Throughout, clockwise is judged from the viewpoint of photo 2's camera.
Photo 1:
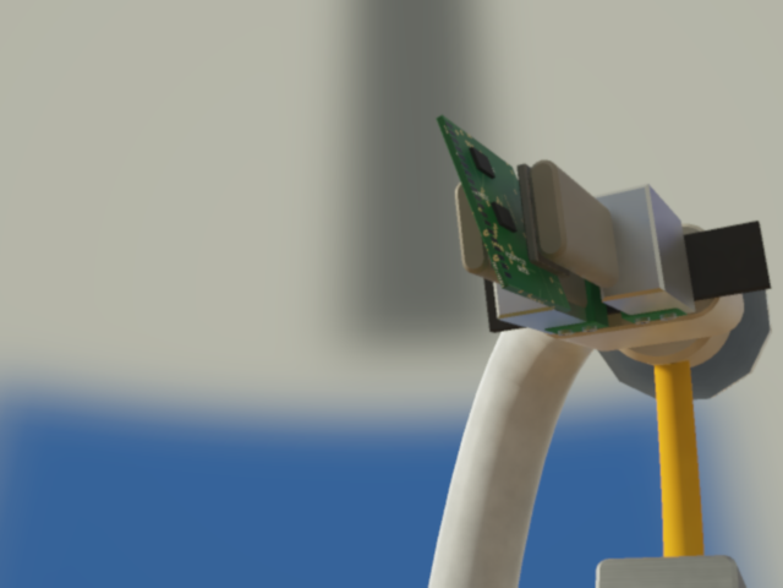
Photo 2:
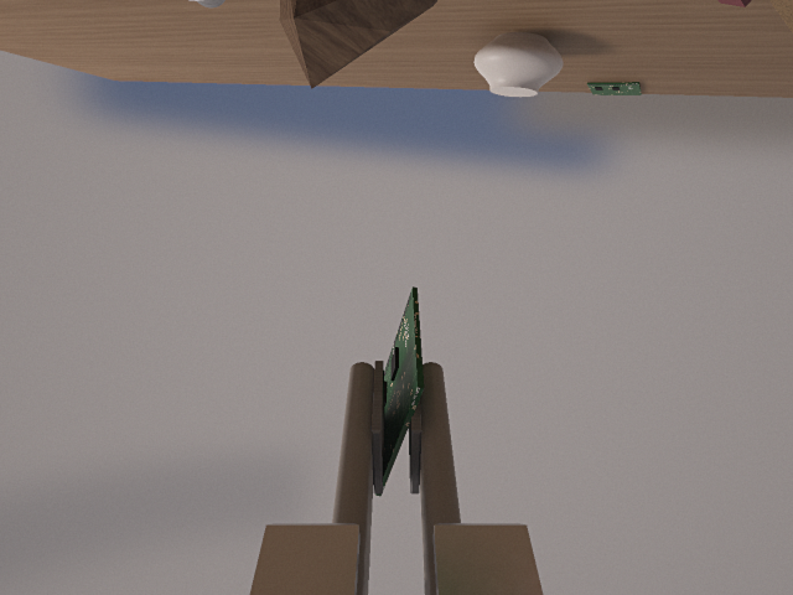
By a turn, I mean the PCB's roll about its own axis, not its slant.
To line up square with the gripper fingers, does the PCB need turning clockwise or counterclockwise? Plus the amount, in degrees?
Counterclockwise, 15°
